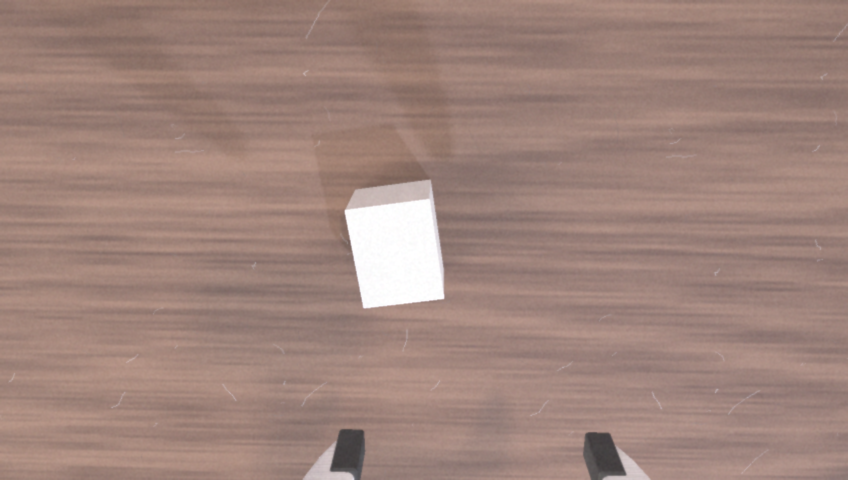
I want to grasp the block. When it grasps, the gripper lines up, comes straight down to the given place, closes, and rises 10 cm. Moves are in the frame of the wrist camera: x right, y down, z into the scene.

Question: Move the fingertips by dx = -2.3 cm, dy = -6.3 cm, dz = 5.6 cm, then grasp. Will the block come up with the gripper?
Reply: Yes
